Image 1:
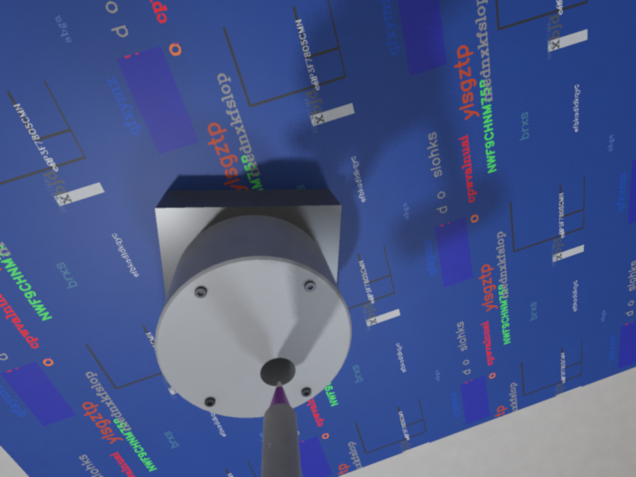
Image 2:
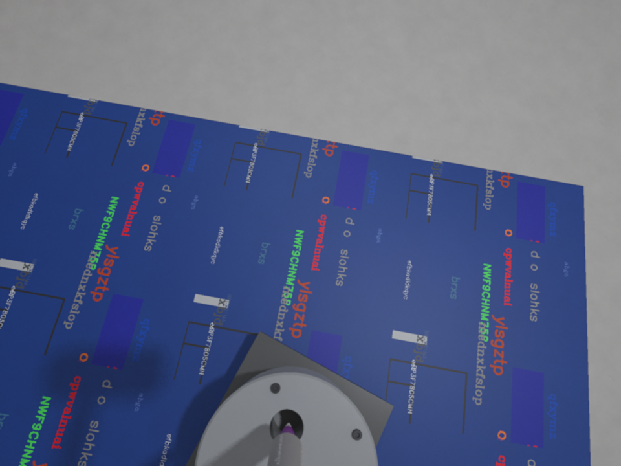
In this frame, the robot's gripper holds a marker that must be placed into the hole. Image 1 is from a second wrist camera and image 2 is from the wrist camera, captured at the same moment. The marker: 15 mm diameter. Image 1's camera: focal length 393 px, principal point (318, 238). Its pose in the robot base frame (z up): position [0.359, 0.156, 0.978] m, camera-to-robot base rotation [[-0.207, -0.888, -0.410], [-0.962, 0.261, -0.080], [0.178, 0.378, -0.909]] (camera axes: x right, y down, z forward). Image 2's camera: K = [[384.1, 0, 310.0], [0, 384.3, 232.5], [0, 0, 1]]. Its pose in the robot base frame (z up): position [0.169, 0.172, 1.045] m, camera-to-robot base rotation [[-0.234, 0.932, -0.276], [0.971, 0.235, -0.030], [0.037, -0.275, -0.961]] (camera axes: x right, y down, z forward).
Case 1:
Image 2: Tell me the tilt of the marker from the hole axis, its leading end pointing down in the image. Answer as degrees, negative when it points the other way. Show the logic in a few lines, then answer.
Leading end at (288, 424)
30 mm back along its center line: (286, 450)
If it were straight, that would be at (287, 437)
The difference has a component of 13.5 px down in the image
At about 2.37 px/mm, that's 13.5 / 2.37 = 5.7 mm
Its rear end leans asin(5.7 / 30) = 11° that way, so its leading end points up in the image
=> -11

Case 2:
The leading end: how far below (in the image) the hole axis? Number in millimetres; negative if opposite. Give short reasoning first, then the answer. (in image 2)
Leading end at (288, 424), hole at (286, 427)
Gap along the axis ≈ 4.6 mm
Pushed straight in, it lands at (288, 422)
Its miss has a component of 5.2 px up in the image
Scale that way ≈ 1.97 px/mm
Offset = 5.2 / 1.97 = 2.6 mm
=> -2.6

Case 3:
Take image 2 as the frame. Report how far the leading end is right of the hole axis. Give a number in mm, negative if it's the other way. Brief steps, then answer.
Leading end at (288, 424), hole at (286, 427)
Gap along the axis ≈ 4.6 mm
Pushed straight in, it lands at (288, 422)
Its miss has a component of 2.0 px right
Scale that way ≈ 1.8 px/mm
Offset = 2.0 / 1.8 = 1.1 mm
=> 1.1

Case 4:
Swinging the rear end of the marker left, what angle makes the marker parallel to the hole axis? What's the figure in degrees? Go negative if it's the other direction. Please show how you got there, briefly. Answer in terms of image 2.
Leading end at (288, 424)
30 mm back along its center line: (286, 450)
If it were straight, that would be at (287, 437)
The difference has a component of 1.0 px left
At about 2.13 px/mm, that's 1.0 / 2.13 = 0.5 mm
Its rear end leans asin(0.5 / 30) = 1° that way, so its leading end points right
=> -1

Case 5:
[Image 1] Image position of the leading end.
(279, 382)

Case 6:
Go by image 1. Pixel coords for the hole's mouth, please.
(278, 372)

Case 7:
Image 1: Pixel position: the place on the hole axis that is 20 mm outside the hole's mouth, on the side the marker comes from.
(281, 400)

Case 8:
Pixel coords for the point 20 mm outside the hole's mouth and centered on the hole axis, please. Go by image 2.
(285, 436)

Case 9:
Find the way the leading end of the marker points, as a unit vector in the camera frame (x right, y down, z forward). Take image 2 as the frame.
[-0.02, 0.09, 1.00]

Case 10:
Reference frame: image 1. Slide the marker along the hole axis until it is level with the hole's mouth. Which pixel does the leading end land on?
(278, 376)

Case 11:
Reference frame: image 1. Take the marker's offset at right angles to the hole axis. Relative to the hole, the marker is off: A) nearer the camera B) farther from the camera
B

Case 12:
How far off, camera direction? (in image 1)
2.8 mm too far from the camera.
